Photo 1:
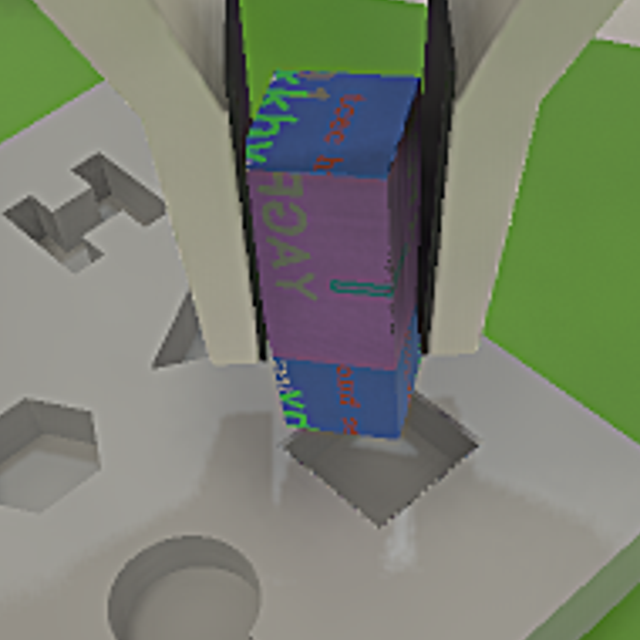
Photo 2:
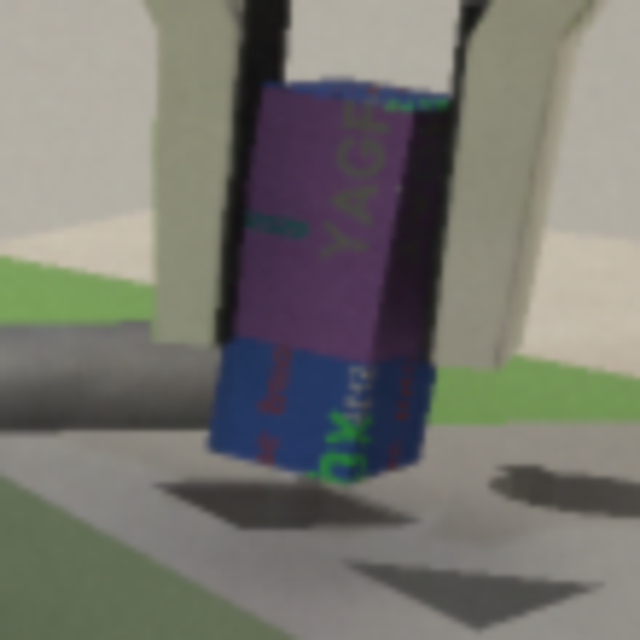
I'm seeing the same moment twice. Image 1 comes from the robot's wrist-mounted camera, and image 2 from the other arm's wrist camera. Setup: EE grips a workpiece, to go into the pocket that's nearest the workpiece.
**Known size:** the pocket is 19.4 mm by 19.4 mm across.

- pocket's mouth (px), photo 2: [284, 502]
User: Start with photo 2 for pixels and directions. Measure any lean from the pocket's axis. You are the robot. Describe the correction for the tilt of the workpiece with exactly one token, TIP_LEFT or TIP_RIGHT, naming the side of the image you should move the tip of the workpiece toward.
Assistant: TIP_RIGHT
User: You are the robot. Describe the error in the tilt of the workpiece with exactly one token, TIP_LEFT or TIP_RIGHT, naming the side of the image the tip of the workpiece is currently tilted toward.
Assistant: TIP_LEFT
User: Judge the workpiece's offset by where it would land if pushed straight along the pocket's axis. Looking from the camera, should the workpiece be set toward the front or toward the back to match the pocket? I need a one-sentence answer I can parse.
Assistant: It should be set toward the back.
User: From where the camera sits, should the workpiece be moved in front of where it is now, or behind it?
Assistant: behind
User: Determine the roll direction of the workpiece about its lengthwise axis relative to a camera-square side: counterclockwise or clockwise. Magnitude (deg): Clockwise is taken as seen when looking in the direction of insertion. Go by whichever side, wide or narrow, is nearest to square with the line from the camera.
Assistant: 26 deg clockwise
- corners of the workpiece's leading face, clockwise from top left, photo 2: [205, 451], [281, 430], [419, 463], [346, 486]
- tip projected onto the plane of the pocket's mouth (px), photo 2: [305, 515]
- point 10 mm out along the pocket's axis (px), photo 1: [380, 390]
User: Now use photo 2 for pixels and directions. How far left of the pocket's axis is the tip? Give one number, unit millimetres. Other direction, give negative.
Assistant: -2.3
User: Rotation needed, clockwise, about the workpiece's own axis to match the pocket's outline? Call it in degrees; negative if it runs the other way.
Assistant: 32
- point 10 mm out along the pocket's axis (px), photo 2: [296, 405]
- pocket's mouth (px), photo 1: [380, 443]
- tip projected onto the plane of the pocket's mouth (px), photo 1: [357, 420]
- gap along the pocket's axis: 5.8 mm
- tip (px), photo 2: [313, 457]
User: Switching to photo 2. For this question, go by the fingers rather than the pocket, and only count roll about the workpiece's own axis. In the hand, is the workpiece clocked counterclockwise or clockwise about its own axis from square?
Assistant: clockwise
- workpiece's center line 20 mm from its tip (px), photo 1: [342, 258]
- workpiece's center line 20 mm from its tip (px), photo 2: [348, 254]
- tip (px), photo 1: [355, 390]
